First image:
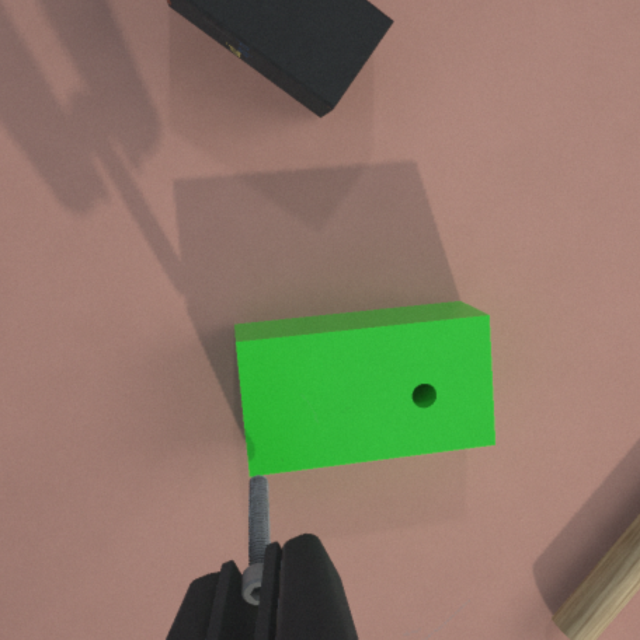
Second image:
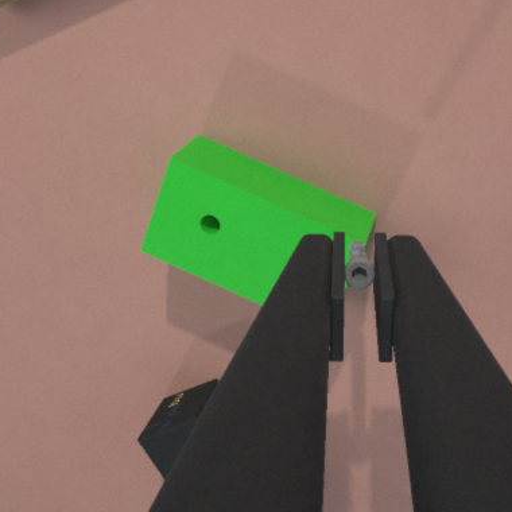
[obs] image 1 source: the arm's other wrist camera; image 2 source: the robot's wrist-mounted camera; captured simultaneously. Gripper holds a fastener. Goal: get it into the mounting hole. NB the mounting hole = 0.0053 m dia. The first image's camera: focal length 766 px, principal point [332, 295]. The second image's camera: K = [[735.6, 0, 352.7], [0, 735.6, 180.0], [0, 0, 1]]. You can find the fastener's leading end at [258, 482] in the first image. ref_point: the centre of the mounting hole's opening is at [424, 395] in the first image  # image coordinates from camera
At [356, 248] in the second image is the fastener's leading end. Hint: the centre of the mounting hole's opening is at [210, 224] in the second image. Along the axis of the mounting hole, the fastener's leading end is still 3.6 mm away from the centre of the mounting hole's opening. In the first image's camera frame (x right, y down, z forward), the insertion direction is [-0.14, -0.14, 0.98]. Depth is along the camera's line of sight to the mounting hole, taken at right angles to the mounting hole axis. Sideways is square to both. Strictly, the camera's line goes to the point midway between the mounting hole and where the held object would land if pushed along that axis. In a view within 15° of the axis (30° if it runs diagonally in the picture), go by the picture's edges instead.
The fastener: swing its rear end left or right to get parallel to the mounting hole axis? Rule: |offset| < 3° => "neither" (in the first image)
right
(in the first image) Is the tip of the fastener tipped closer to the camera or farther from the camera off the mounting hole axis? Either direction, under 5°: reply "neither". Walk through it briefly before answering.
Tip at [258, 482]
20 mm back along its center line: [259, 556]
If it were straight, that would be at [264, 526]
The difference has a component of 27.8 px farther from the camera
At about 5.33 px/mm, that's 27.8 / 5.33 = 5.2 mm
Its rear end leans asin(5.2 / 20) = 15° that way, so its tip points closer to the camera
Answer: closer
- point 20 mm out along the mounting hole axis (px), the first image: [452, 425]
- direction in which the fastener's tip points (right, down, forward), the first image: [-0.10, -0.44, 0.89]
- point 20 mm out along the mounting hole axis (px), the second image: [179, 260]
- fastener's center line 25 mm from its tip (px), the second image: [359, 271]
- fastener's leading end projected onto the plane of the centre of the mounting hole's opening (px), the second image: [359, 242]
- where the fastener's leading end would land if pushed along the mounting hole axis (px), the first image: [257, 475]
